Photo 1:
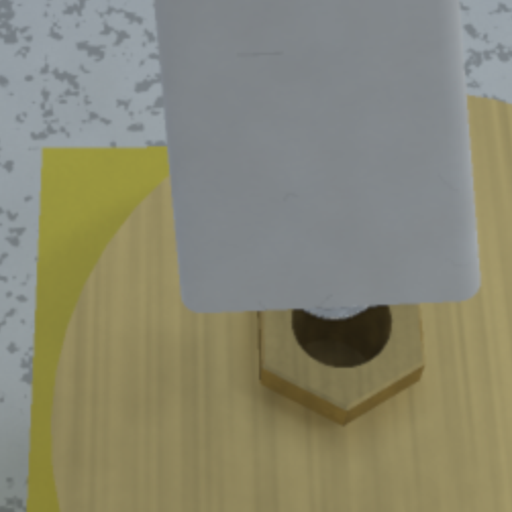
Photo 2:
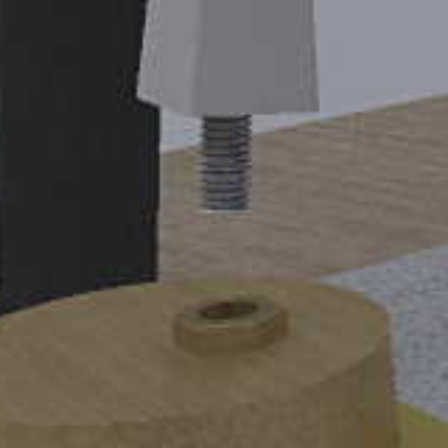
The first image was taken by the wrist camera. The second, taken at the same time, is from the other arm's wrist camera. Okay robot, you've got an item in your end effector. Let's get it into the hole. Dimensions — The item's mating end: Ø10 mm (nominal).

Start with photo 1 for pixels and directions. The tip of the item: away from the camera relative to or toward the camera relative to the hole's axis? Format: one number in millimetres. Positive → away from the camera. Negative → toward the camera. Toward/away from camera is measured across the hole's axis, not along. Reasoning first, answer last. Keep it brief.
Photo 1: tip at [335, 277], hole at [341, 320]
Photo 2: tip at [223, 209], hole at [228, 310]
Let g be the gap along the axis, d the offset away from photo 1's camera, and s the offset to the right in photo 1
s ≈ -1.6 mm
In photo 1 it looks 4.2 mm out along the axis: 0.4 g + 0.91 d + 0.01 s = 4.2
In photo 2 it looks 18.5 mm out along the axis: 0.96 g - 0.27 d - 0.05 s = 18.5
Solving: g = 18.2 mm, d = -3.4 mm
Answer: -3.4
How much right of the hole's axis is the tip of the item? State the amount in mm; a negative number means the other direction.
-1.6
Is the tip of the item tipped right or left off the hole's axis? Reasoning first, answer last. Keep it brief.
Tip at [335, 277]
30 mm back along its center line: [321, 115]
If it were straight, that would be at [364, 129]
The difference has a component of 44.6 px left
At about 11.76 px/mm, that's 44.6 / 11.76 = 3.8 mm
Its tail end leans asin(3.8 / 30) = 7° that way, so its tip points right
Answer: Right
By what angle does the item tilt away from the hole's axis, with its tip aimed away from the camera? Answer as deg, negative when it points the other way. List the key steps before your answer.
If it were straight, the item would be seen about 25° from end-on
It's seen about 27° from end-on
Its tail end leans 27 - 25 = 2° away from the camera, so its tip points toward the camera
Answer: -2
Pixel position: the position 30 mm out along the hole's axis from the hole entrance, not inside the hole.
[368, 197]
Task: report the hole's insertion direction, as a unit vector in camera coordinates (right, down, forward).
[-0.09, 0.49, 0.87]
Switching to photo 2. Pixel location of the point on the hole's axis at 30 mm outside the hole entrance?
[212, 150]
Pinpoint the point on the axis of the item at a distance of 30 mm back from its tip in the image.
[228, 47]
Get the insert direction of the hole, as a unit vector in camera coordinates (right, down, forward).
[0.08, 0.98, 0.16]
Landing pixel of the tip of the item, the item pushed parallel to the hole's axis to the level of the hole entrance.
[233, 304]
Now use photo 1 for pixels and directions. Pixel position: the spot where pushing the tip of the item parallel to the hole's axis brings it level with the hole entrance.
[322, 345]
